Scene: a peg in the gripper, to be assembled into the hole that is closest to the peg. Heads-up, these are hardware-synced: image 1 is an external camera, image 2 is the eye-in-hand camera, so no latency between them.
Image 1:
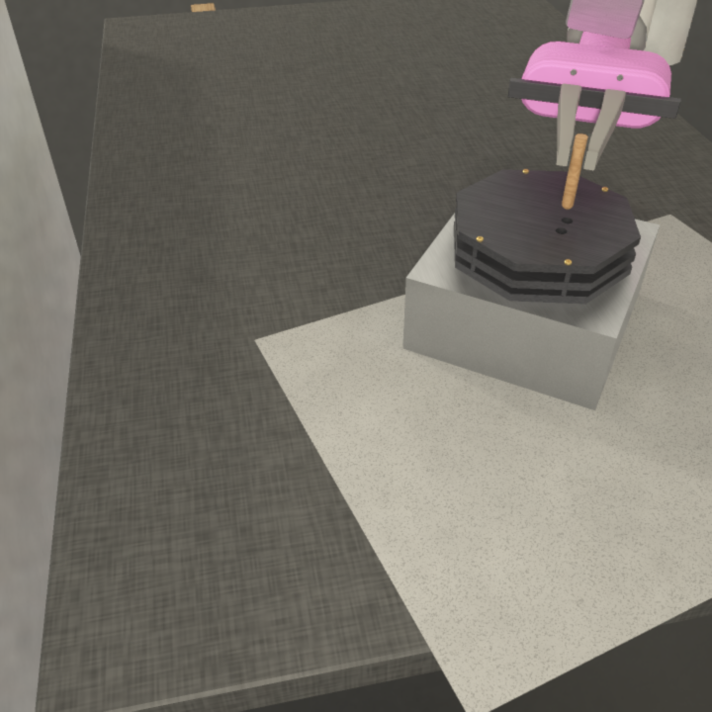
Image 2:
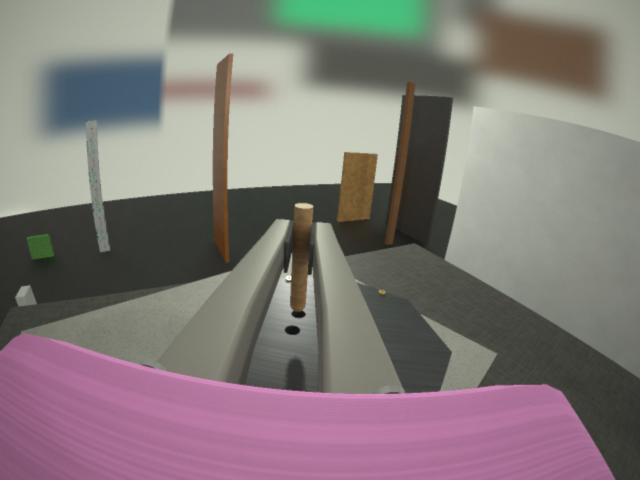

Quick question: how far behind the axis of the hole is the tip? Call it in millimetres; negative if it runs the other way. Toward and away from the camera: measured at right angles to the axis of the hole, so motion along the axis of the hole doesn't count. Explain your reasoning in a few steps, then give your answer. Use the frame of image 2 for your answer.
Image 2: tip at [297, 310], hole at [292, 330]
Image 1: tip at [566, 208], hole at [567, 220]
Let g be the gap along the axis, d the offset away from image 2's camera, and s the offset to the right in image 2
s ≈ 2.0 mm
In image 2 it looks 10.3 mm out along the axis: 0.77 g + 0.64 d - 0.01 s = 10.3
In image 1 it looks 8.4 mm out along the axis: 0.85 g - 0.52 d - 0.02 s = 8.4
Solving: g = 11.4 mm, d = 2.4 mm
Answer: 2.4
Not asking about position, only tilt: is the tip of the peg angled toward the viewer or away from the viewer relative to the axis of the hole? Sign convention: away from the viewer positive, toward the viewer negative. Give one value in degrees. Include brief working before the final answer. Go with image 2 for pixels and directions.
Tip at [297, 310]
50 mm back along its center line: [303, 215]
If it were straight, that would be at [303, 215]
The difference has a component of 0.0 px away from the viewer
At about 0.71 px/mm, that's 0.0 / 0.71 = 0.0 mm
Its top leans asin(0.0 / 50) = 0° that way
Answer: 0
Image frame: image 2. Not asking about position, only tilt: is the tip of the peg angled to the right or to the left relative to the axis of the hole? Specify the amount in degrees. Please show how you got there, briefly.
Tip at [297, 310]
50 mm back along its center line: [303, 215]
If it were straight, that would be at [303, 215]
The difference has a component of 0.0 px to the right
At about 2.29 px/mm, that's 0.0 / 2.29 = 0.0 mm
Its top leans asin(0.0 / 50) = 0° that way
Answer: 0°
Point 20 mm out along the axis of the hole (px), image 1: [572, 196]
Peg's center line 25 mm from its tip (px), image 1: [573, 176]
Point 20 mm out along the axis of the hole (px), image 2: [294, 298]
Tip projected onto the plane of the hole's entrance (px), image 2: [296, 327]
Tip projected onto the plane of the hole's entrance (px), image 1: [563, 222]
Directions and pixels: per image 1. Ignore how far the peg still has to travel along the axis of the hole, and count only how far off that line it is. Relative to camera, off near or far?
Near
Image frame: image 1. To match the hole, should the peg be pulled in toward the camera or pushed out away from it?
Pushed out
